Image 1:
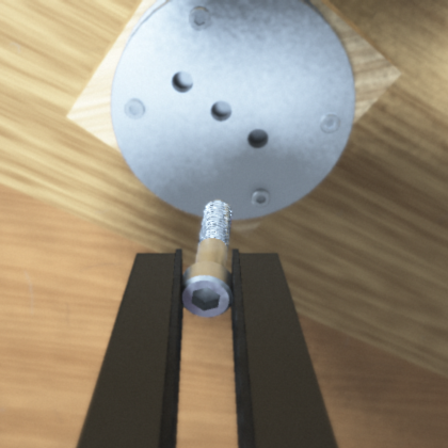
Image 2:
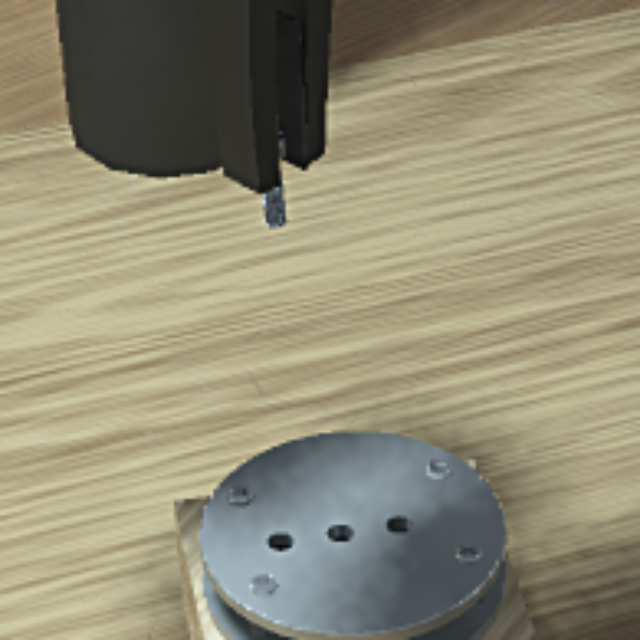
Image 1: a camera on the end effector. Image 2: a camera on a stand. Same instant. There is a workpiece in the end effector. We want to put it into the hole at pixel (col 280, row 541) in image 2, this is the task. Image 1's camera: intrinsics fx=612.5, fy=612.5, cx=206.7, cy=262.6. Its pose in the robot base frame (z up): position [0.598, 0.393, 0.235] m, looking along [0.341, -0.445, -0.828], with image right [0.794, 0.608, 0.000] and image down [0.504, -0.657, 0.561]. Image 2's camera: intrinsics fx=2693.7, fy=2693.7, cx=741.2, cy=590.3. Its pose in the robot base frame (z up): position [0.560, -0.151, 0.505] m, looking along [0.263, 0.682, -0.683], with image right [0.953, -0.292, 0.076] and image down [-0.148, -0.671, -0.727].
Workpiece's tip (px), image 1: (218, 211)
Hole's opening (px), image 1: (182, 82)
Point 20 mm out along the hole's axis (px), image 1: (179, 105)
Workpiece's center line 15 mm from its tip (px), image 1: (211, 261)
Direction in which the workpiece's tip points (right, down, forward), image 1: [0.09, -0.58, 0.81]
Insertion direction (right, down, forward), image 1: [0.00, -0.56, 0.83]
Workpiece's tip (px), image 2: (275, 221)
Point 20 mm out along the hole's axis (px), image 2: (277, 480)
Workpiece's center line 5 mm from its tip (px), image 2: (274, 204)
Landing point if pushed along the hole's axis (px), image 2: (290, 513)
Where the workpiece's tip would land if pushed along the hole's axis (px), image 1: (213, 64)
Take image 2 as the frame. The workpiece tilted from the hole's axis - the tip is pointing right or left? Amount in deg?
2° right
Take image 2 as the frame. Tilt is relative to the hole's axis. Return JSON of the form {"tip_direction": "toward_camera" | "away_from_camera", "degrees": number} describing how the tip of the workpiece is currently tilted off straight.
{"tip_direction": "away_from_camera", "degrees": 5}
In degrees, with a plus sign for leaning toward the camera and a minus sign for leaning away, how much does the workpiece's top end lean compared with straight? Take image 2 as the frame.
+5°
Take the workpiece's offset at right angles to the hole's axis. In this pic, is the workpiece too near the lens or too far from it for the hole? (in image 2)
Too far
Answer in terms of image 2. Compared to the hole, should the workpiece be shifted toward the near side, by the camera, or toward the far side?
Toward the near side, 10.4 mm.
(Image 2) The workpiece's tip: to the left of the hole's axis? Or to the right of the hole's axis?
Right
